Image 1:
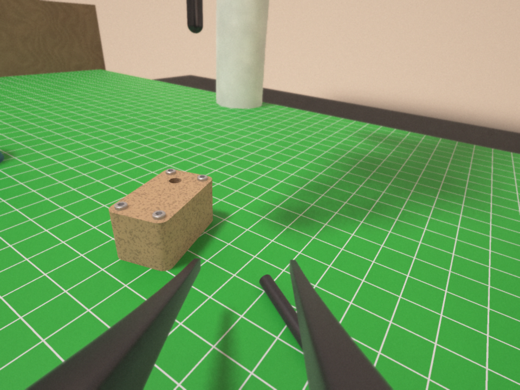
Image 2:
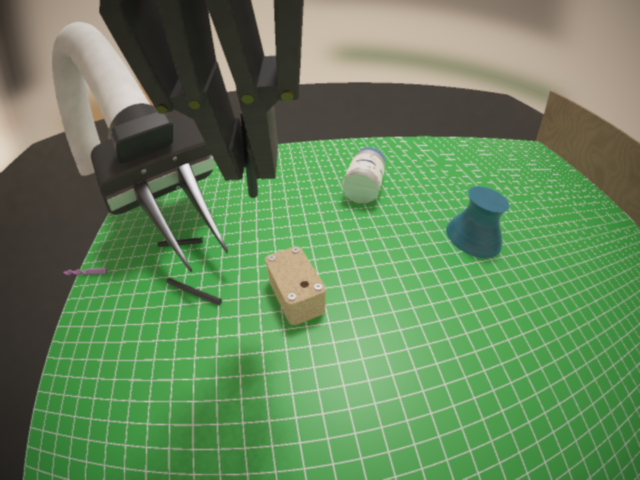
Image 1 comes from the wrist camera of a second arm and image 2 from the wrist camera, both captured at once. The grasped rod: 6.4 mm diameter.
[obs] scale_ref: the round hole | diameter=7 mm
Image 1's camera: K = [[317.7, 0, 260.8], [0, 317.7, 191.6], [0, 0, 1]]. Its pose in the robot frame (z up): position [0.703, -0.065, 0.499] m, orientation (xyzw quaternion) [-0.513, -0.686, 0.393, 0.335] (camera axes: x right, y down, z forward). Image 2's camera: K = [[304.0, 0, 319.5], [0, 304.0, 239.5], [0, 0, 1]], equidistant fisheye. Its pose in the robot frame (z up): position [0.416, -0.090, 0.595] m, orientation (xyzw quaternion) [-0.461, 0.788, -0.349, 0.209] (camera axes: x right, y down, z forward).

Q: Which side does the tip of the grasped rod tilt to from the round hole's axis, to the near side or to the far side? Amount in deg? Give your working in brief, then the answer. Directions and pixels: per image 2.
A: If it were straight, the grasped rod would be seen about 57° from end-on
It's seen about 53° from end-on
Its back end leans 57 - 53 = 4° to the near side, so its tip points to the far side
=> far side, 4°
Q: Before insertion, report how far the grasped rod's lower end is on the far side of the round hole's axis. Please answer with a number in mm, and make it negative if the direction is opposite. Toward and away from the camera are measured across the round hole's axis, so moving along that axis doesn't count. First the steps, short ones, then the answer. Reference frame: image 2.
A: Image 2: tip at x=253, y=197, round hole at x=304, y=284
Image 1: tip at x=195, y=33, round hole at x=175, y=180
Let g be the gap along the axis, d the offset away from image 2's camera, and s the offset to the right in image 2
s ≈ -26.8 mm
In image 2 it looks 53.7 mm out along the axis: 0.64 g + 0.76 d + 0.07 s = 53.7
In image 1 it looks 60.1 mm out along the axis: 0.9 g - 0.29 d + 0.33 s = 60.1
Solving: g = 78.8 mm, d = 6.8 mm
=> 6.8
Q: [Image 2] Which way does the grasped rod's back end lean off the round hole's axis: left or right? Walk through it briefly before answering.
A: Tip at x=253, y=197
30 mm back along its center line: x=249, y=153
If it were straight, that would be at x=246, y=152
The difference has a component of 3.0 px right
At about 1.81 px/mm, that's 3.0 / 1.81 = 1.7 mm
Its back end leans asin(1.7 / 30) = 3° that way, so its tip points left
=> right
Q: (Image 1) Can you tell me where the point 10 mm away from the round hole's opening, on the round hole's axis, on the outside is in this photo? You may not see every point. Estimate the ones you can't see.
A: x=174, y=164
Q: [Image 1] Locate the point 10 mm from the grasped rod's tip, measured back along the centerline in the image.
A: x=194, y=5
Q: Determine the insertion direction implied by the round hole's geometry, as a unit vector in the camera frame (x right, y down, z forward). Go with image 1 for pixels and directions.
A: [-0.06, 0.88, 0.47]
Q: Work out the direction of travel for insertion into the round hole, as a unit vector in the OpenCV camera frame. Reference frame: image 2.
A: [0.01, 0.74, 0.67]
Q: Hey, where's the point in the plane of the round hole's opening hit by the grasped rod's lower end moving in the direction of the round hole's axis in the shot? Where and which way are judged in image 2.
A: x=269, y=282
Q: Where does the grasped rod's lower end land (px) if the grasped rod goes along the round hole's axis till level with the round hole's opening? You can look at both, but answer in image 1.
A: x=201, y=199
